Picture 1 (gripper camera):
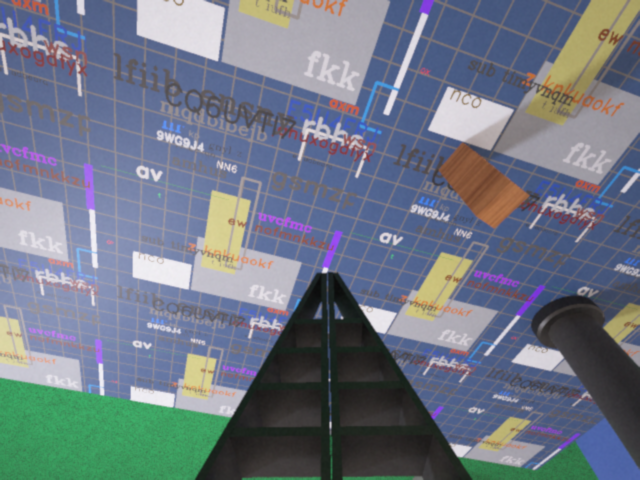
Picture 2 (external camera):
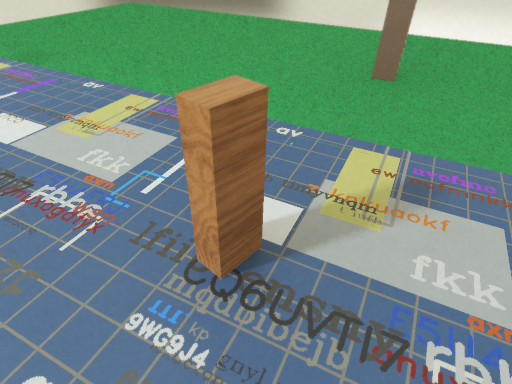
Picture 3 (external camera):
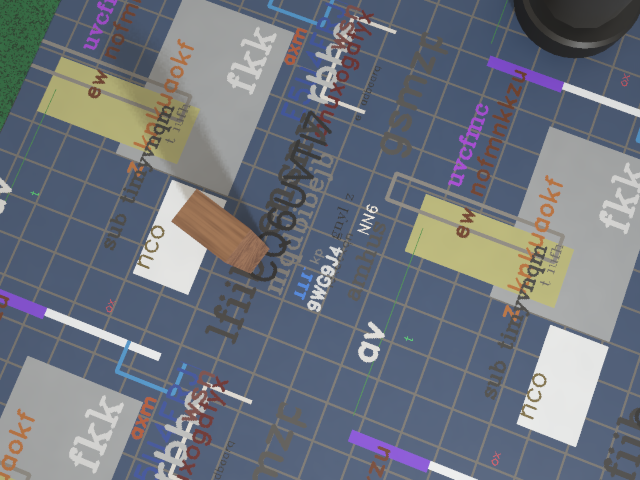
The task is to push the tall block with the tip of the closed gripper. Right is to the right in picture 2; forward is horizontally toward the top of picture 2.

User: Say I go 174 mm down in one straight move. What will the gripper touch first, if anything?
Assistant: Nothing
